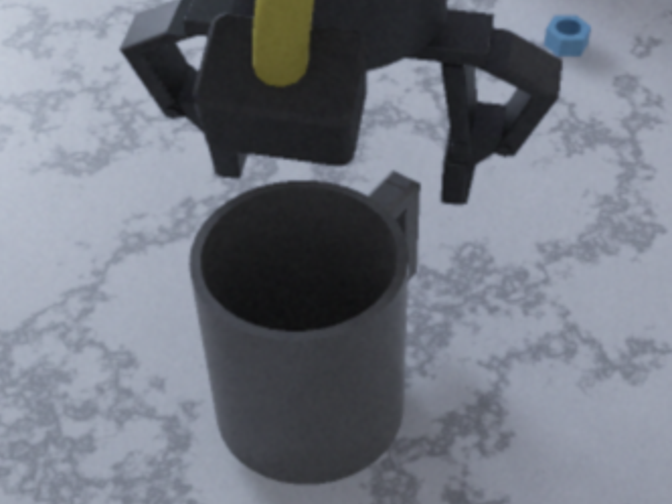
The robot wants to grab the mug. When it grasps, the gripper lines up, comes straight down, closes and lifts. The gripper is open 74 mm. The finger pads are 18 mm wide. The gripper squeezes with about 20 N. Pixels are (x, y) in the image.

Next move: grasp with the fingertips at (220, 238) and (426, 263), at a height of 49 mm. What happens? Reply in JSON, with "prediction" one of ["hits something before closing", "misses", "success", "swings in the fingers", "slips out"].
{"prediction": "success"}
